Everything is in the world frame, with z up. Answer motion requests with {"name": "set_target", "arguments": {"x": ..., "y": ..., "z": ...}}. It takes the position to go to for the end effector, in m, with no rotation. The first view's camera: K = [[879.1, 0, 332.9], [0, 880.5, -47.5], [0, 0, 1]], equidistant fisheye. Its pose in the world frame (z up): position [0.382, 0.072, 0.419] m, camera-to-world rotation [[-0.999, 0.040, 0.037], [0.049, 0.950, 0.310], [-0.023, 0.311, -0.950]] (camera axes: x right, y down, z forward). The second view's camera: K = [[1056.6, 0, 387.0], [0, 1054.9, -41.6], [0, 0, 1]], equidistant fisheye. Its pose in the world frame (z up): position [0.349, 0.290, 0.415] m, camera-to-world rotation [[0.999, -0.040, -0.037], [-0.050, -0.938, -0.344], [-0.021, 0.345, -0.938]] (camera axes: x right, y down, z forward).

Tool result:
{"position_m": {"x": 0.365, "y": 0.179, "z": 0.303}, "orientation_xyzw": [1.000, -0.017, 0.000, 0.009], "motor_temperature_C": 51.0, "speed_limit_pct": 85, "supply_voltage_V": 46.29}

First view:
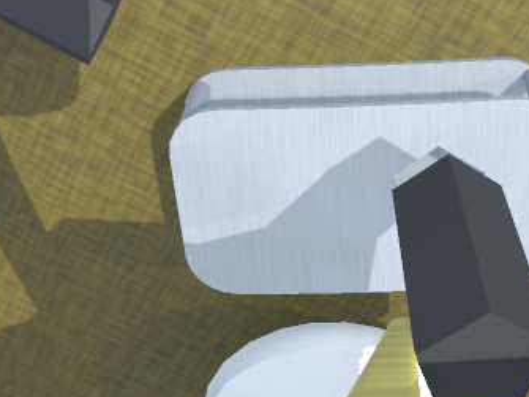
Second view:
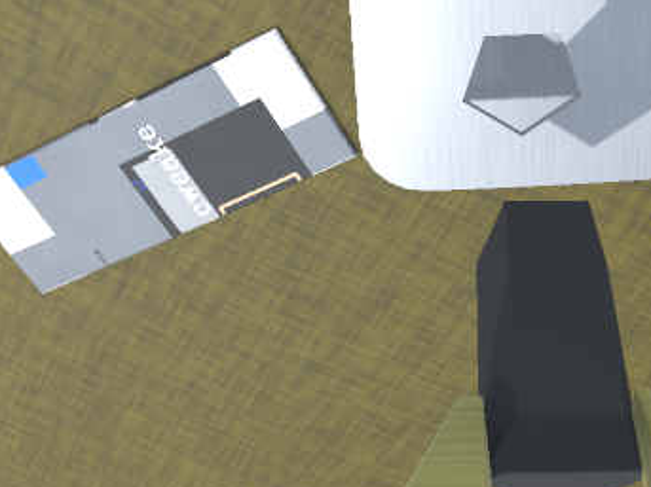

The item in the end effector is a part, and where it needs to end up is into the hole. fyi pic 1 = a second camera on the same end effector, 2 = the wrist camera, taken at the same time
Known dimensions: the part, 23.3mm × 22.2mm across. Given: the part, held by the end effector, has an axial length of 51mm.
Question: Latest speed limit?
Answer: 85%
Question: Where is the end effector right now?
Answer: {"x": 0.365, "y": 0.179, "z": 0.303}
